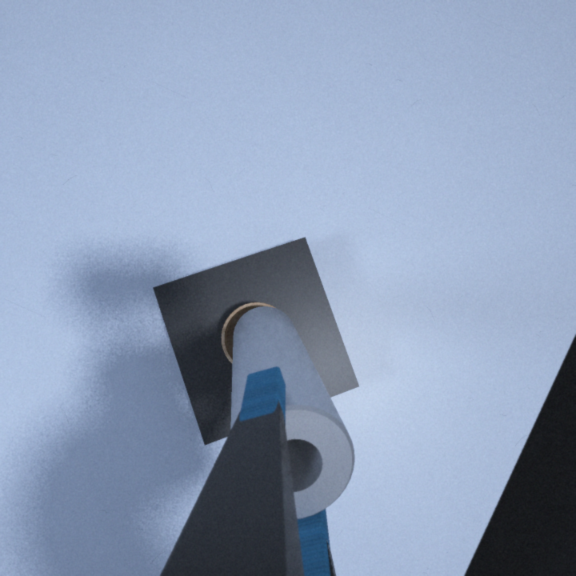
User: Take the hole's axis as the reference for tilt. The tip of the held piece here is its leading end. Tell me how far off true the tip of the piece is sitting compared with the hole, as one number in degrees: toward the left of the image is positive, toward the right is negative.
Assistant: 2.4°
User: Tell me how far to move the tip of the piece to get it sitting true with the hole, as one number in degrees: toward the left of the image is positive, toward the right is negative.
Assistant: -2.4°
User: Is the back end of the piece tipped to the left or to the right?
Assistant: right
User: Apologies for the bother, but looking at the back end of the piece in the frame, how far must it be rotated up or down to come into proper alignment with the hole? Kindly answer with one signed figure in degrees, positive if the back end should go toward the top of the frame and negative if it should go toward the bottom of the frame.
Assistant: +16.3°
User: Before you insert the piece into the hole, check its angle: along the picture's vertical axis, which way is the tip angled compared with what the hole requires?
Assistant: Up
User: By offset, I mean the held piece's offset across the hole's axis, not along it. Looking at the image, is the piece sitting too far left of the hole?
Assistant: No
